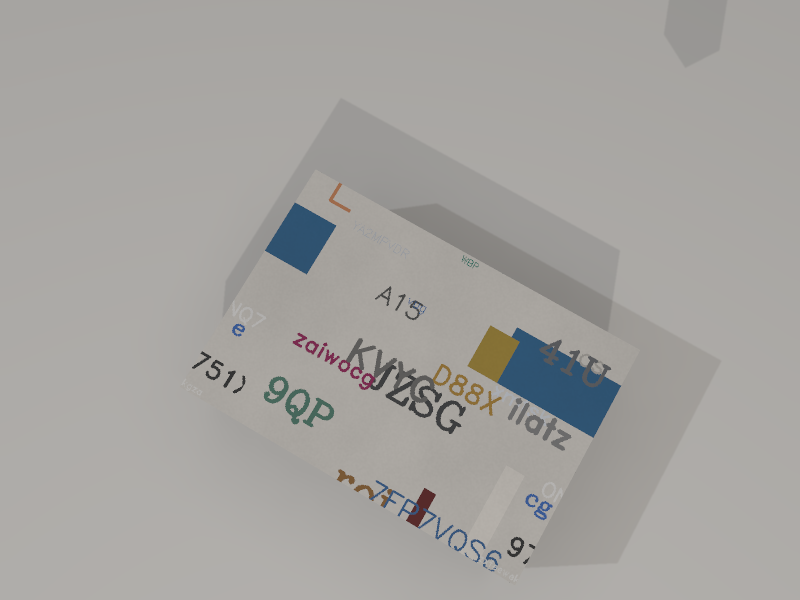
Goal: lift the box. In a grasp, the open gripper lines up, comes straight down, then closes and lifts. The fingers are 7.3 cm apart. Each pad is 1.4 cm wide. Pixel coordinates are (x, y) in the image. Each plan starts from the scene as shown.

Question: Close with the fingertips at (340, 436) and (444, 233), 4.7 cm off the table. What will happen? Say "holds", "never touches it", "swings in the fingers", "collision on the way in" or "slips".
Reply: collision on the way in

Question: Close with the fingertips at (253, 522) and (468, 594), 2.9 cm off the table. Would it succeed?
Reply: No
